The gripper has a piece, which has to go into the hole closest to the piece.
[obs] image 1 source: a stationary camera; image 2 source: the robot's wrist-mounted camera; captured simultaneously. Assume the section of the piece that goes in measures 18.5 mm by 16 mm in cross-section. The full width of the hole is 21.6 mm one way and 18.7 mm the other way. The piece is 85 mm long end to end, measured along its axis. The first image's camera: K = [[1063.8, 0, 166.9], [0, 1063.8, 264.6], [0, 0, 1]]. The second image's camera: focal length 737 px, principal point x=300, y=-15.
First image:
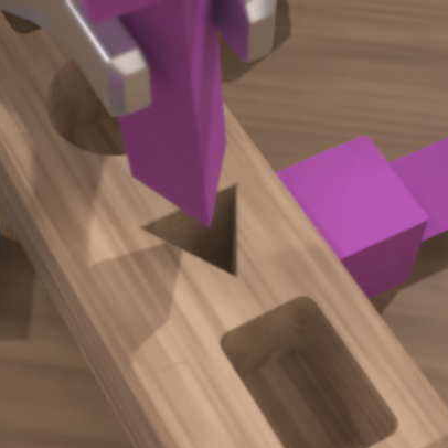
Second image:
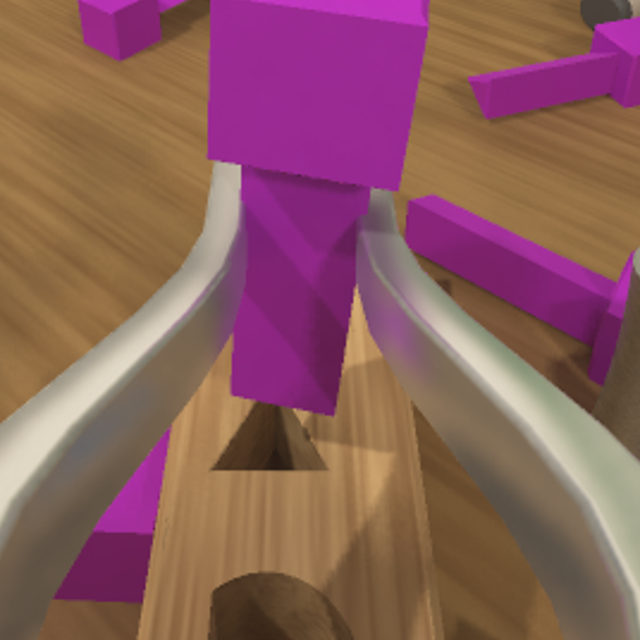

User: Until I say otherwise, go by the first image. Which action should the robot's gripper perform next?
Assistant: Tilt the piece's back end 4.3 degrees right, pivoting on its tip. Turn it 9.2 degrees counterclockwise, as seen from its back end. Move the piece 3 mm right and 1 mm farther from the camera. Then slide it straight in.
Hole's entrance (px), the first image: x=204, y=228
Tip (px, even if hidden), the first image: x=189, y=185
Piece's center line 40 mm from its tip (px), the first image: x=168, y=34
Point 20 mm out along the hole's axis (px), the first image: x=205, y=166
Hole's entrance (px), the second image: x=271, y=436
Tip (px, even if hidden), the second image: x=286, y=382
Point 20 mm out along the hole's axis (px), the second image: x=269, y=366
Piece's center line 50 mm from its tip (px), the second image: x=309, y=169
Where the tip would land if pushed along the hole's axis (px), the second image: x=287, y=437
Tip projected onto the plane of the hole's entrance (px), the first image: x=189, y=234
